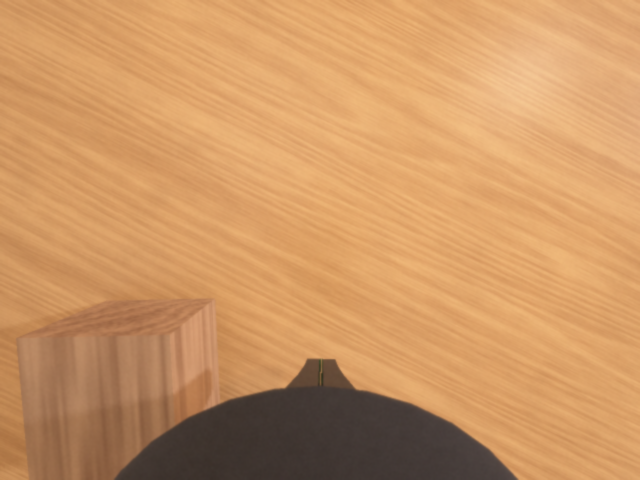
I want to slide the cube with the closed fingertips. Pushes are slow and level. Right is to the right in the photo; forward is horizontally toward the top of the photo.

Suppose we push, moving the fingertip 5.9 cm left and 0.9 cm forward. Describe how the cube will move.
It slides, and turns counterclockwise by about 10° (seen from above).
